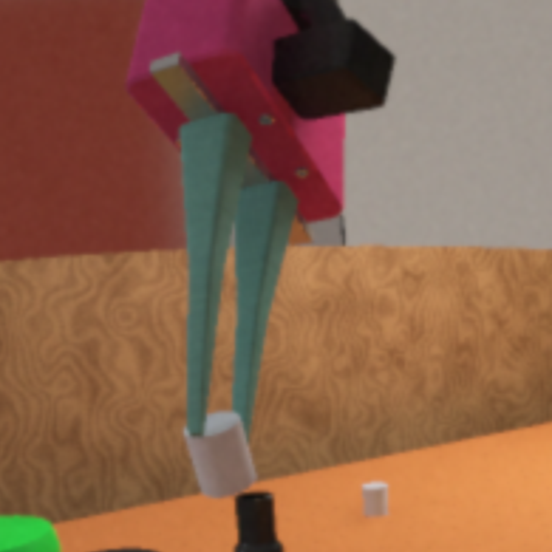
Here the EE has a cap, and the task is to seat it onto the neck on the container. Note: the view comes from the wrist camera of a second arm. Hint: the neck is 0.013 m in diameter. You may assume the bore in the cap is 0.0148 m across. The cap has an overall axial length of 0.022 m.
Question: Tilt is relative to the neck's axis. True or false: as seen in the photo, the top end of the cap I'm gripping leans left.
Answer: True

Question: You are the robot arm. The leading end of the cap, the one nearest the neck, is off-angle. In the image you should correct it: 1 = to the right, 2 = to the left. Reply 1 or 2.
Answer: 2

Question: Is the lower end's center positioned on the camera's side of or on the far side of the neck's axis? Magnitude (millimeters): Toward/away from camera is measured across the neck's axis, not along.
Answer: Can't tell exactly from this view: probably between 5.0 mm to the camera's side and 13.0 mm to the far side. A closer look or another angle would help.

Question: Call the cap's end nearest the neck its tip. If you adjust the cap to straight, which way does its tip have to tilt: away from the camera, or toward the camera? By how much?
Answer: Toward the camera, 14 degrees

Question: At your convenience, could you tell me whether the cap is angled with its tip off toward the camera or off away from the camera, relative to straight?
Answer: Away
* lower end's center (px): (228, 484)
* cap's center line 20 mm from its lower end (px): (213, 429)
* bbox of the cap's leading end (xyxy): [201, 470, 256, 498]
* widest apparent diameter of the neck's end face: 40 px
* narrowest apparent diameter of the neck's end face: 9 px
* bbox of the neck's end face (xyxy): [234, 490, 273, 500]
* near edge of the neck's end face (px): (254, 499)
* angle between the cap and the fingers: 45°
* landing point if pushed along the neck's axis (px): (230, 495)
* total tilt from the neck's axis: 17°
